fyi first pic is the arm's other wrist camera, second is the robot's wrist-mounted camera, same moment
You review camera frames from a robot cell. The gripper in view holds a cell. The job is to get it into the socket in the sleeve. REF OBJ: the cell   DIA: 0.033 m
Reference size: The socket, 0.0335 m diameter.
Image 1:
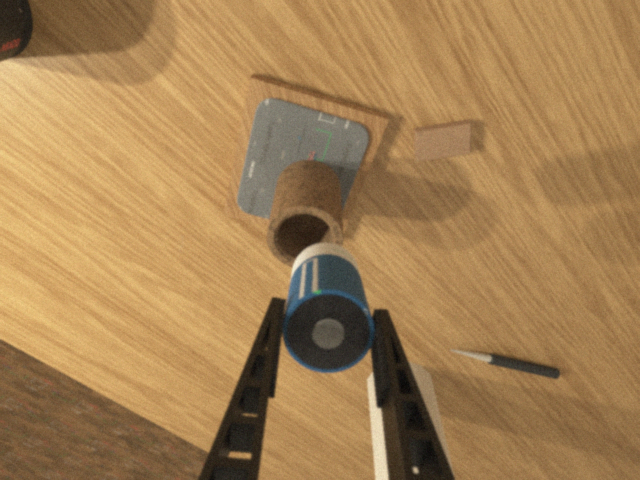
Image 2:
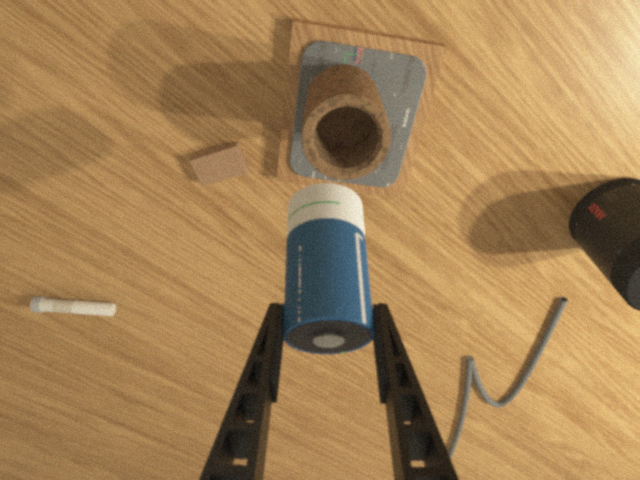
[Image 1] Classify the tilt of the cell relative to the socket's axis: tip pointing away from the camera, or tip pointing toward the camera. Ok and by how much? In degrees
away, 20°
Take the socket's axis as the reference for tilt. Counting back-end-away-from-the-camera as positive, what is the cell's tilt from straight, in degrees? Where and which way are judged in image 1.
-20 degrees
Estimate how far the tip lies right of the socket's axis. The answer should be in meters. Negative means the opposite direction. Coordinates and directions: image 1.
0.0119
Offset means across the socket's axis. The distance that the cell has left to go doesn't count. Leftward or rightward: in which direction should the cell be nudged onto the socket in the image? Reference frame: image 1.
Leftward
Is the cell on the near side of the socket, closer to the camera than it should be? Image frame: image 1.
Yes
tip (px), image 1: (325, 274)
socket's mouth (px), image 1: (304, 239)
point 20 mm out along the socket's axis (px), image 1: (303, 260)
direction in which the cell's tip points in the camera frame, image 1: [0.00, -0.26, 0.96]
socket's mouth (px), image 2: (346, 140)
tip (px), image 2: (324, 208)
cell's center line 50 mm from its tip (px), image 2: (327, 310)
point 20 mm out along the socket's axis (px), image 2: (347, 156)
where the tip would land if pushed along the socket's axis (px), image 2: (325, 163)
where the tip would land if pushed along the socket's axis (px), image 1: (325, 223)
